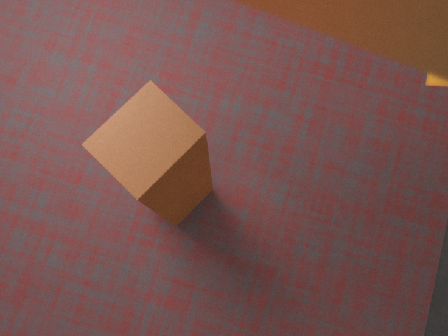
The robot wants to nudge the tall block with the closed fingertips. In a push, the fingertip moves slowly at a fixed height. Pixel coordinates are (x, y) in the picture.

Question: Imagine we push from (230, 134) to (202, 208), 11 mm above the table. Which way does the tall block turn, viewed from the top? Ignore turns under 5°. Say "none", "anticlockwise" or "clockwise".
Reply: clockwise
